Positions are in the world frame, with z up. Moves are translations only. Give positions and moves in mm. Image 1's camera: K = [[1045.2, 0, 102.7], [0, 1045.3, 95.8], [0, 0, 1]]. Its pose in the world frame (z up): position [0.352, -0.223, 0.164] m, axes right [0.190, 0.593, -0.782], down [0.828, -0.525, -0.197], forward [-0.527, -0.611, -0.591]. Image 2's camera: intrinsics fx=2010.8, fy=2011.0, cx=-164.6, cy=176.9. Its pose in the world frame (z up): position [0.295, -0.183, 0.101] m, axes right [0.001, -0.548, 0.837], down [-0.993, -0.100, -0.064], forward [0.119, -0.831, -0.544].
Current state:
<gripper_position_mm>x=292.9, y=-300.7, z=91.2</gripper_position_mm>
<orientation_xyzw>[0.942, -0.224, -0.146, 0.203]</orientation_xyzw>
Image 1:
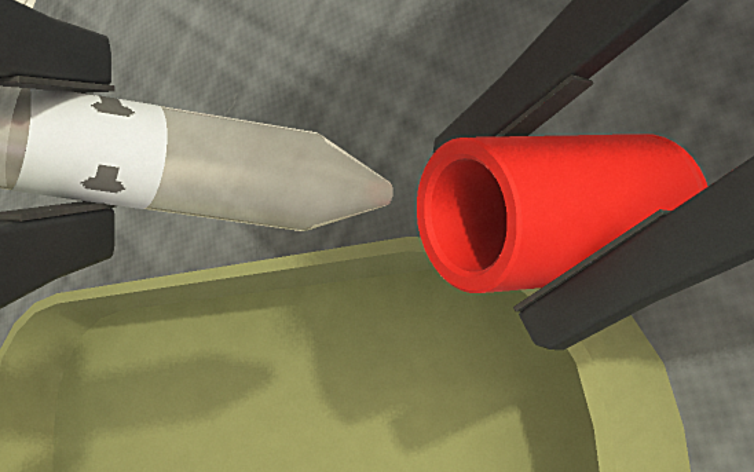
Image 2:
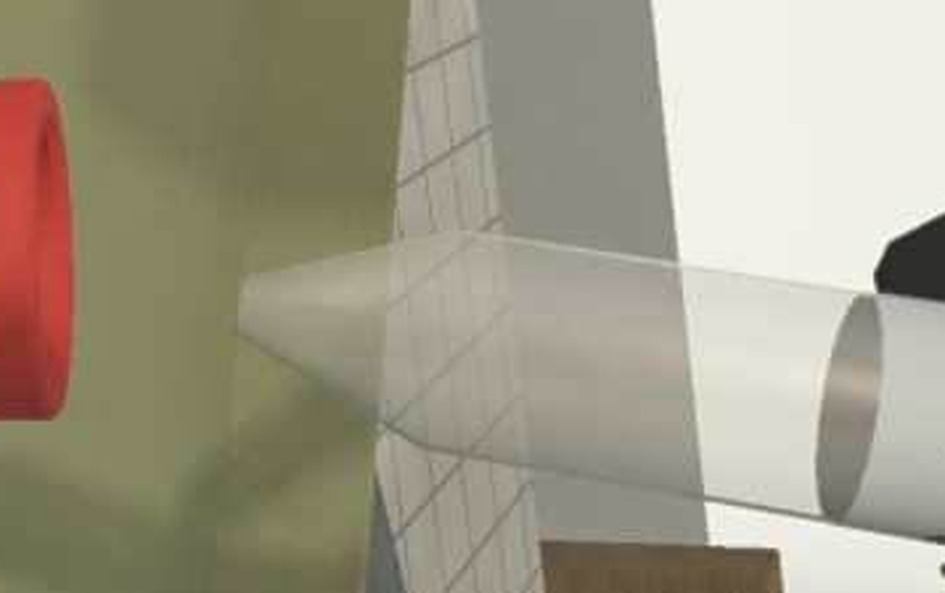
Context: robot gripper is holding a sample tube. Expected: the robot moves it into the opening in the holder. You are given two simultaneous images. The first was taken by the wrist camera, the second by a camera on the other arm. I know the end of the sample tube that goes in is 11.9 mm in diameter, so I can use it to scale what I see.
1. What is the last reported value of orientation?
[0.942, -0.224, -0.146, 0.203]
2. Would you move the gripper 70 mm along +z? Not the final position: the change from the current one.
x=0.0, y=0.0, z=70.0
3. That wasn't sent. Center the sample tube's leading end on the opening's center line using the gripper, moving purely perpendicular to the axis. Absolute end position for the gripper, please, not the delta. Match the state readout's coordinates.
x=296.3, y=-300.7, z=91.2
